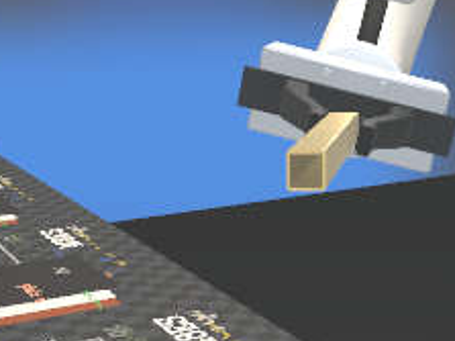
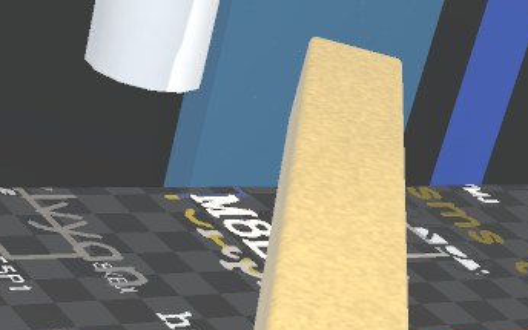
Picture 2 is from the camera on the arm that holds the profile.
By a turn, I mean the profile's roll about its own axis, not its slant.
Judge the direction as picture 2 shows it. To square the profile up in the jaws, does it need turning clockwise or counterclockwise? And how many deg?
Counterclockwise, 14.0°
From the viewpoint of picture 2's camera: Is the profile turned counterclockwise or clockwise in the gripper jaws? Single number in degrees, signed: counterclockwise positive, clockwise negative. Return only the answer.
-14.0
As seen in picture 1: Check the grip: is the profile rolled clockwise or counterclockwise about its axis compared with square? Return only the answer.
Counterclockwise
